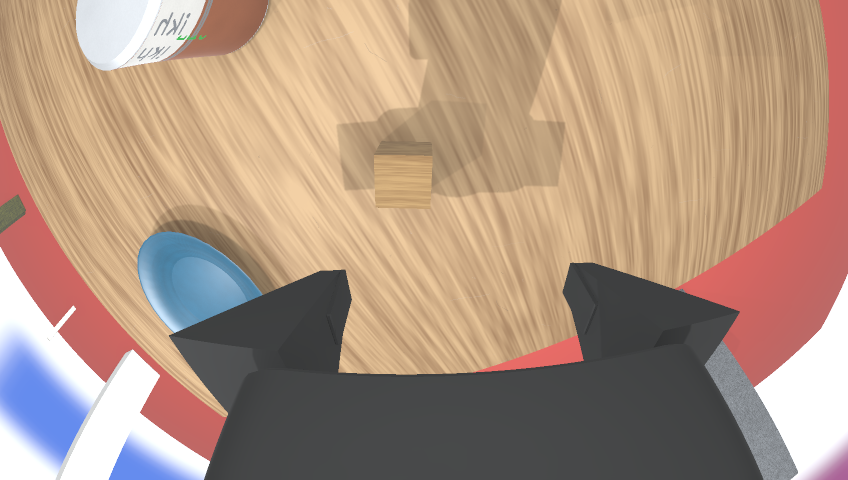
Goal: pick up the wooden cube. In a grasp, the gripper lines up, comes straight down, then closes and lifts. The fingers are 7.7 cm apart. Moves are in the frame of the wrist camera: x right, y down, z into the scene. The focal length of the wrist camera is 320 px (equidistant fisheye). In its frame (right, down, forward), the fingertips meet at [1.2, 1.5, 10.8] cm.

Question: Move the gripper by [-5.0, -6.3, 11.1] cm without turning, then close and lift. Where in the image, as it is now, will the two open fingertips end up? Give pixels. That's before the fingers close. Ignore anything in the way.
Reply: [318, 173] and [425, 168]

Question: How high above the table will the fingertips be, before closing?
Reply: 0.5 cm

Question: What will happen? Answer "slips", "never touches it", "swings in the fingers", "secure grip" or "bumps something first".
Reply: bumps something first
